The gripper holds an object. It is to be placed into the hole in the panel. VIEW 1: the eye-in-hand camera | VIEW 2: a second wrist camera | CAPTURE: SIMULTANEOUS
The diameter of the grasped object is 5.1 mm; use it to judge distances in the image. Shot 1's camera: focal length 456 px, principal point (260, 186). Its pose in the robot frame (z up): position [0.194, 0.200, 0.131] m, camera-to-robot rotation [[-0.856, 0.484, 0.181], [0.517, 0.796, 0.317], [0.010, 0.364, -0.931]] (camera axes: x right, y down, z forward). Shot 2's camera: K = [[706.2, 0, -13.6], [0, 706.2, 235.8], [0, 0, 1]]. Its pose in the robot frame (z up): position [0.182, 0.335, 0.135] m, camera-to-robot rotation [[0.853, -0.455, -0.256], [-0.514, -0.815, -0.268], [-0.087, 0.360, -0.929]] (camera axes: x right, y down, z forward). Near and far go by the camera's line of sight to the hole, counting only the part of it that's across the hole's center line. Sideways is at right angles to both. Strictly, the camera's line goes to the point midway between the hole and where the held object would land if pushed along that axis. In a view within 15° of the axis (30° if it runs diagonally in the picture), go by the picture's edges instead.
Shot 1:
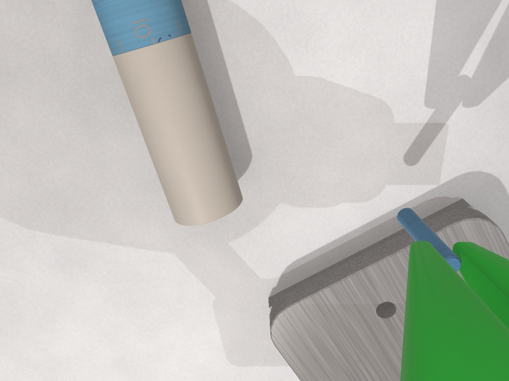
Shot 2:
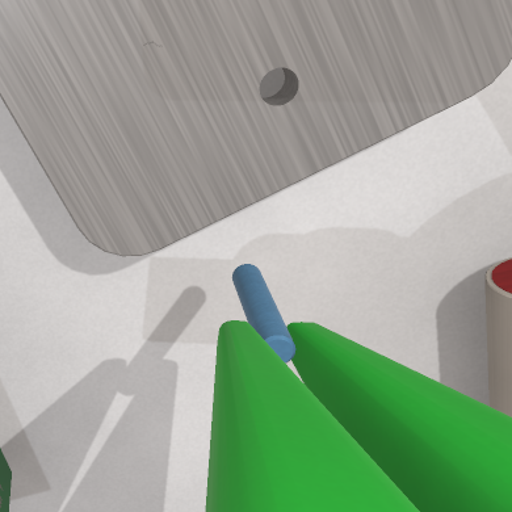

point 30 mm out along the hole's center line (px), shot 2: (347, 124)

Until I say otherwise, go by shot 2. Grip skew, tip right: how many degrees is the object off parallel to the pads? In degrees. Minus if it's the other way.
7
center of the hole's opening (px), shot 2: (279, 86)

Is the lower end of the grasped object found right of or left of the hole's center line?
left

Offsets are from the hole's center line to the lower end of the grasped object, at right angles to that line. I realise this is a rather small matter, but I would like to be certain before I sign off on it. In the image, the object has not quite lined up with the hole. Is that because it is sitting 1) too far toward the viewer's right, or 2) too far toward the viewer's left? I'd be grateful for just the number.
2
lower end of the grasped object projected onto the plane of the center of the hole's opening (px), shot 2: (243, 271)
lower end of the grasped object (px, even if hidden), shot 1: (405, 215)

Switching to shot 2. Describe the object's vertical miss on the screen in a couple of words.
Too far down

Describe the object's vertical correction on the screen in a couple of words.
Move it up
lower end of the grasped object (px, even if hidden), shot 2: (246, 275)
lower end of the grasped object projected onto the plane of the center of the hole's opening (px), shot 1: (403, 212)
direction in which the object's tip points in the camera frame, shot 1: [-0.09, -0.36, 0.93]
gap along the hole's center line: 2 mm
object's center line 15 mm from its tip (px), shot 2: (261, 312)
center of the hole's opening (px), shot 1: (386, 310)

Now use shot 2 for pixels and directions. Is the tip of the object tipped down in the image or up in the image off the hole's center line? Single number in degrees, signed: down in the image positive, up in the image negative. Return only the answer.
0
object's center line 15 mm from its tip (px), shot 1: (427, 240)

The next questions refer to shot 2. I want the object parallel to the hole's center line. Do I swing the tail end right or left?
right

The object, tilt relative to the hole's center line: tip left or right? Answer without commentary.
right

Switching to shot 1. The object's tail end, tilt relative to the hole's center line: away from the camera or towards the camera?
away

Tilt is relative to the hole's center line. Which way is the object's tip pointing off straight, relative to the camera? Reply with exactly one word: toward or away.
toward
